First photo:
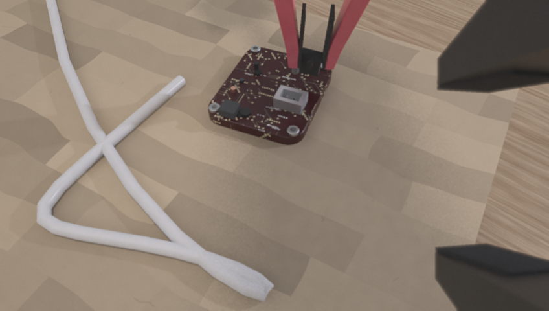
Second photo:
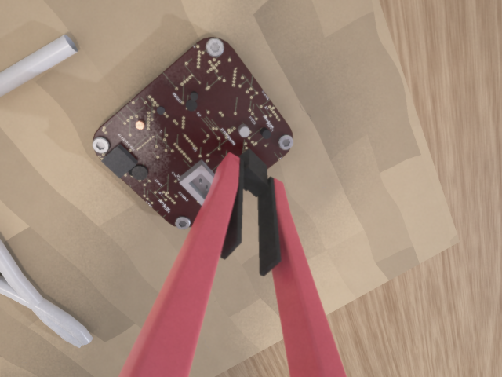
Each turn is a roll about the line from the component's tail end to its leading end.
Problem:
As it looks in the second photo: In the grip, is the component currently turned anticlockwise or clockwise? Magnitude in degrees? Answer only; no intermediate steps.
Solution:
clockwise, 15 degrees
